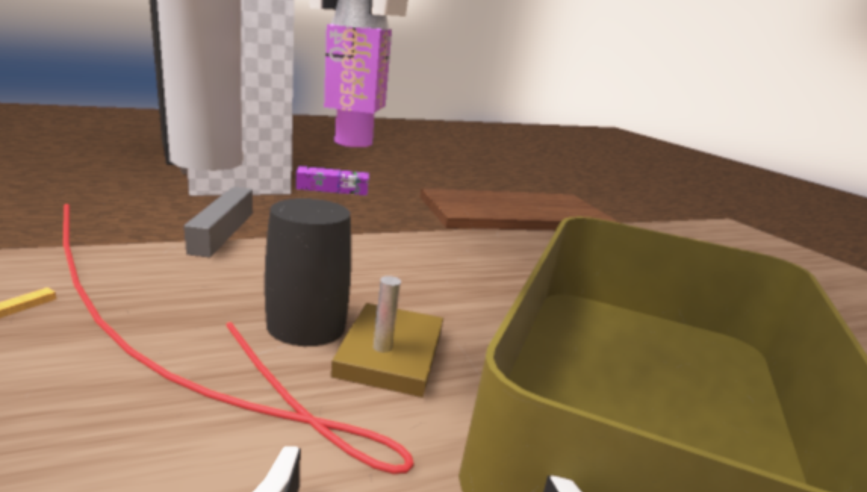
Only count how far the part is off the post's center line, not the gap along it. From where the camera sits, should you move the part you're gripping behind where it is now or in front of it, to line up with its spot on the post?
Behind
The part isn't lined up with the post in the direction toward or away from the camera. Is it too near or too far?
Too near
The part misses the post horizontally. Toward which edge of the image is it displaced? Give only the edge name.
left
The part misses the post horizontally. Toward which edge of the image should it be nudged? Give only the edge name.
right
